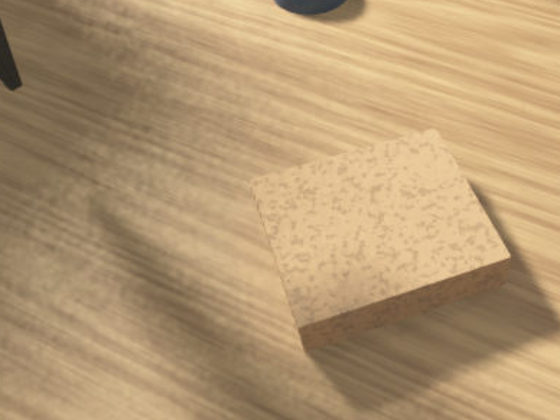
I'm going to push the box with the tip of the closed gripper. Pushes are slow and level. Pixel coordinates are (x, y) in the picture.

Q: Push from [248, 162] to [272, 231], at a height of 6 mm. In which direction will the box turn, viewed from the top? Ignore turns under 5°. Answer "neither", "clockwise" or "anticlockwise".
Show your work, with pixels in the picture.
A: In the picture, it goes mostly down.
The center of mass is at [375, 231]. Projected to the push's height, it's at [375, 237].
The push's line passes left of the center of mass.
Pushing down, left of the center of mass, turns it counterclockwise.
Answer: anticlockwise
